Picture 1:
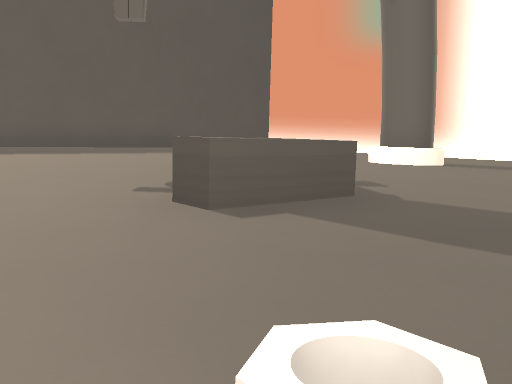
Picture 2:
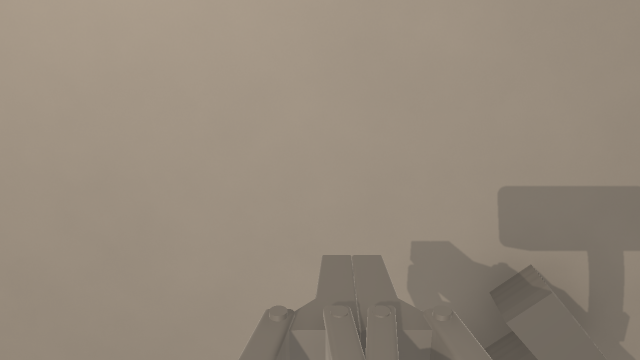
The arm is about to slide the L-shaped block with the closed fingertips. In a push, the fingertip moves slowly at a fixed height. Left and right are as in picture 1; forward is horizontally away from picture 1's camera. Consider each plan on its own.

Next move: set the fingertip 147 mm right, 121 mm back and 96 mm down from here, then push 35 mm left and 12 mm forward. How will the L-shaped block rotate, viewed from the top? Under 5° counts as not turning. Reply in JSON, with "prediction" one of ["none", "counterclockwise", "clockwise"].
{"prediction": "counterclockwise"}

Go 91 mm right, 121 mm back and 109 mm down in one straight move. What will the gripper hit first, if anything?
The L-shaped block

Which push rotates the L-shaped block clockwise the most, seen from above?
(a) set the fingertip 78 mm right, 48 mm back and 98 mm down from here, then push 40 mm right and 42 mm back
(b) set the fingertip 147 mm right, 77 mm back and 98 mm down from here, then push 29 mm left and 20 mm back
(a)
